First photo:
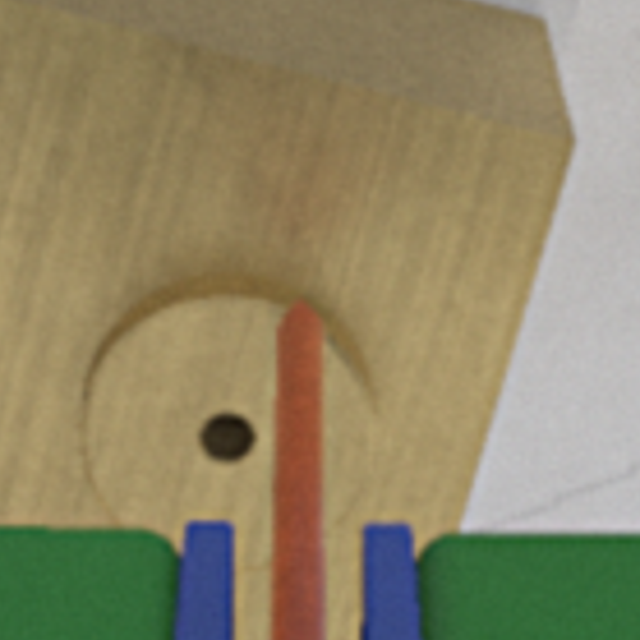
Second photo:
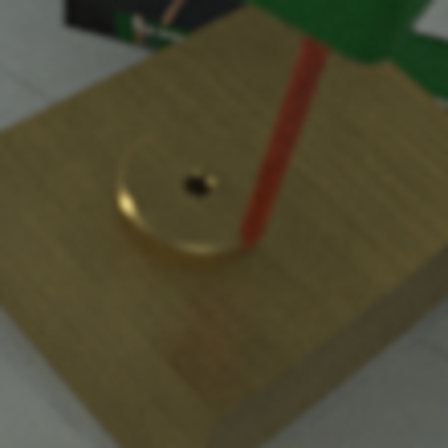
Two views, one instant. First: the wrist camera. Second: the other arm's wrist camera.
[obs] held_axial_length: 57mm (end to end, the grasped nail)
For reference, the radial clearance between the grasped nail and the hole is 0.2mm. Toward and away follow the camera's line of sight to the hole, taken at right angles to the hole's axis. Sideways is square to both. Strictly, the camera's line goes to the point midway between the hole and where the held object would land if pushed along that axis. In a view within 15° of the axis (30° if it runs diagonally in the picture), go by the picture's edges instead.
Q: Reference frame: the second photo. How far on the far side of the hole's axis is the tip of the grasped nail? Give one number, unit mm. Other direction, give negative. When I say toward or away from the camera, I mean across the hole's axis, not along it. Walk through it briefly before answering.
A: The second photo: leading end at (244, 250), hole at (198, 184)
The first photo: leading end at (300, 301), hole at (227, 439)
Let g be the gap along the axis, d the offset away from the second photo's camera, and s the offset to the right in the second photo
s ≈ 6.6 mm
In the second photo it looks -5.0 mm out along the axis: 0.65 g + 0.76 d - 0.03 s = -5.0
In the first photo it looks 3.7 mm across the axis (right is positive): -0.93 d - 0.36 s = 3.7
Solving: g = 0.3 mm, d = -6.5 mm
Answer: -6.5
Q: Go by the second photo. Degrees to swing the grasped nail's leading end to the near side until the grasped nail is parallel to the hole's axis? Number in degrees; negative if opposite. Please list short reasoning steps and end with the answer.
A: Leading end at (244, 250)
20 mm back along its center line: (292, 115)
If it were straight, that would be at (292, 116)
The difference has a component of 0.9 px to the far side
At about 8.07 px/mm, that's 0.9 / 8.07 = 0.1 mm
Its rear end leans asin(0.1 / 20) = 0° that way
Answer: 0
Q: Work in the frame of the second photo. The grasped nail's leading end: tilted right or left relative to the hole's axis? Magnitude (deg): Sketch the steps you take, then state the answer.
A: Leading end at (244, 250)
20 mm back along its center line: (292, 115)
If it were straight, that would be at (292, 116)
The difference has a component of 0.8 px left
At about 11.28 px/mm, that's 0.8 / 11.28 = 0.1 mm
Its rear end leans asin(0.1 / 20) = 0° that way
Answer: 0°
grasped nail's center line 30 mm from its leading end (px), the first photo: (298, 564)
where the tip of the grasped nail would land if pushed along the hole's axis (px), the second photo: (243, 250)
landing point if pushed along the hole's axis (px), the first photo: (300, 300)
